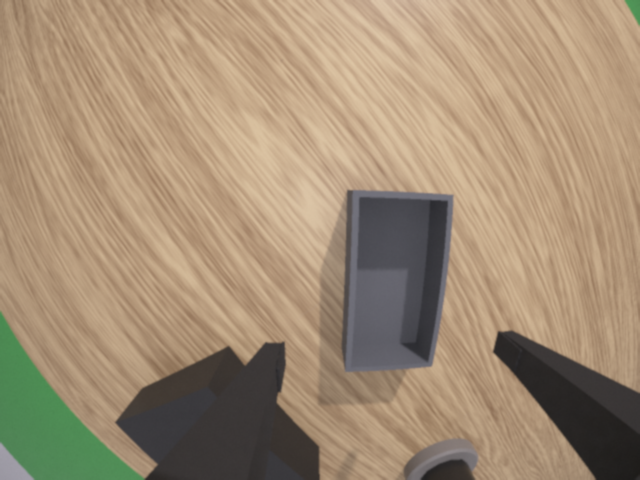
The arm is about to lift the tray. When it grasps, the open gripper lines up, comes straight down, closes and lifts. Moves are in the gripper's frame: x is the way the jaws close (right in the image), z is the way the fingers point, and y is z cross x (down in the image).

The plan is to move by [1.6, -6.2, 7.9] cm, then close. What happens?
It's held firmly, and lifts cleanly.

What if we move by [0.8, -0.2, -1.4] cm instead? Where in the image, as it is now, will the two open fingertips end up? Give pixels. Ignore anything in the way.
[303, 368] and [524, 349]

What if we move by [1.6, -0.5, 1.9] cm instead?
[323, 324] and [502, 315]

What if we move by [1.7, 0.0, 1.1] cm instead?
[323, 341] and [509, 328]

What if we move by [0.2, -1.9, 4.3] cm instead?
[296, 280] and [467, 278]

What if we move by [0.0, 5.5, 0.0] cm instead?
[290, 438] and [468, 423]

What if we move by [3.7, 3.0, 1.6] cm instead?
[362, 385] and [518, 365]

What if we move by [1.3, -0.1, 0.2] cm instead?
[315, 350] and [513, 335]
